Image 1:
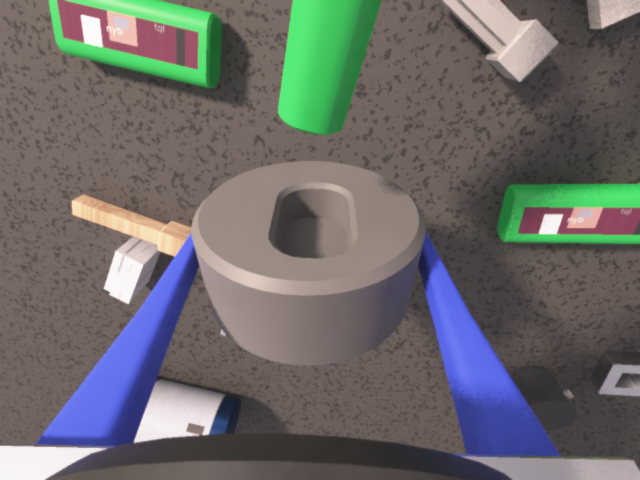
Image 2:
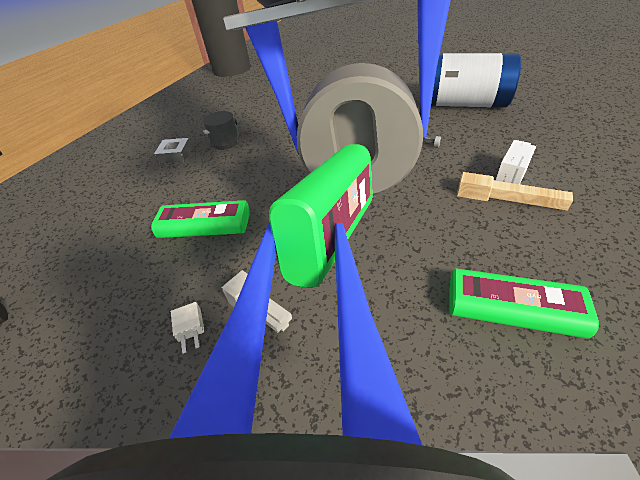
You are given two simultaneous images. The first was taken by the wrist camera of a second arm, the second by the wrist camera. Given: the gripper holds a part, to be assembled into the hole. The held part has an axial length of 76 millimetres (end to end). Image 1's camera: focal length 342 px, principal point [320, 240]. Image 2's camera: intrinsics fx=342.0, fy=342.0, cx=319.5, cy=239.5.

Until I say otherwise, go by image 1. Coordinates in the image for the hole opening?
[314, 214]

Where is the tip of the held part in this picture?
[313, 101]

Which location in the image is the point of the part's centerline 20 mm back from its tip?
[331, 17]

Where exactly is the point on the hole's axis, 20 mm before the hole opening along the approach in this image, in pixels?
[314, 150]

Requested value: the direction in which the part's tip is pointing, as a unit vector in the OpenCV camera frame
[-0.22, 0.63, 0.75]

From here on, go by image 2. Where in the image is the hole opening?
[354, 137]

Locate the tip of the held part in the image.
[356, 176]

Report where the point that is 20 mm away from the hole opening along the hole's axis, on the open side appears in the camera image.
[353, 153]

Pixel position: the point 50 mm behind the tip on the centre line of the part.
[322, 215]

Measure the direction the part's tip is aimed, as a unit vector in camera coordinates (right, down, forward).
[0.34, -0.45, 0.82]

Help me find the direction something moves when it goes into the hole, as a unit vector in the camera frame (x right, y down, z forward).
[0.10, -0.63, 0.77]

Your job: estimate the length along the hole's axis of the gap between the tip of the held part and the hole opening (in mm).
30.3 mm

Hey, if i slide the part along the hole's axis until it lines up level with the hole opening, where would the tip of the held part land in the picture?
[356, 150]

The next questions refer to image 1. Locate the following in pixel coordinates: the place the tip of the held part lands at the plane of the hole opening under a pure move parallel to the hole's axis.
[313, 201]

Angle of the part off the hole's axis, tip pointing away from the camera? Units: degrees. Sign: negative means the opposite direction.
13

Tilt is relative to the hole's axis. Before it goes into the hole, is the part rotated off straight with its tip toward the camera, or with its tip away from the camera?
It's rotated with its tip away from the camera.

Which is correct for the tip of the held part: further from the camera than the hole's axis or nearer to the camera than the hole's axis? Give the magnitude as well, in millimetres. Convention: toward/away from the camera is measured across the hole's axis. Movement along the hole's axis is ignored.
further, 7.8 mm

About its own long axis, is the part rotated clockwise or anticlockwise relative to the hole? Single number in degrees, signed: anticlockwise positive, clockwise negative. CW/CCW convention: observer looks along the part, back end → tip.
-1

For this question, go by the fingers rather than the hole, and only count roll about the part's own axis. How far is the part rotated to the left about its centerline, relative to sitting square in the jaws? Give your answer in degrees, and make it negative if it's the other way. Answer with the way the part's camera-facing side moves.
-8

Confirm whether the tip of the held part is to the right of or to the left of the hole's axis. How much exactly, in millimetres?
left, 0.2 mm

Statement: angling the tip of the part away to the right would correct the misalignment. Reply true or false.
true

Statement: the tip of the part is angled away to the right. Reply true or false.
false
